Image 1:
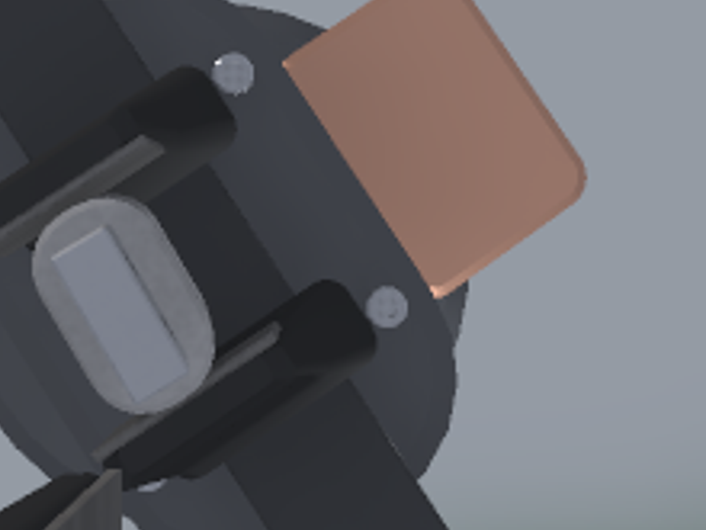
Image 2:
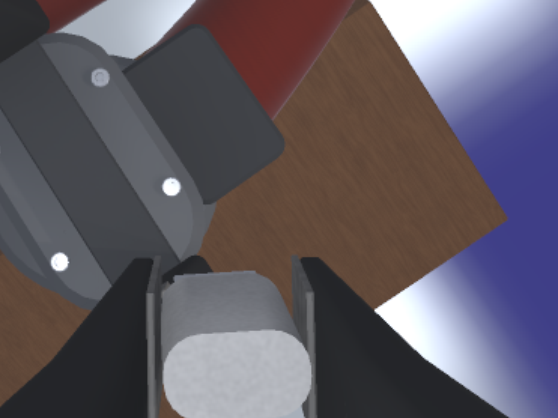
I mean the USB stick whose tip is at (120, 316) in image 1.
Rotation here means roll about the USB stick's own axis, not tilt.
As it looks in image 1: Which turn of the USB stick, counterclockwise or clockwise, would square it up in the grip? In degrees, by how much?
counterclockwise, 2.5 deg
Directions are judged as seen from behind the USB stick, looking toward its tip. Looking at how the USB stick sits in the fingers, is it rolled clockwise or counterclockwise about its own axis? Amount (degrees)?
counterclockwise, 2.5 deg
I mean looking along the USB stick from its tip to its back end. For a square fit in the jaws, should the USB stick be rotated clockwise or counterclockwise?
counterclockwise
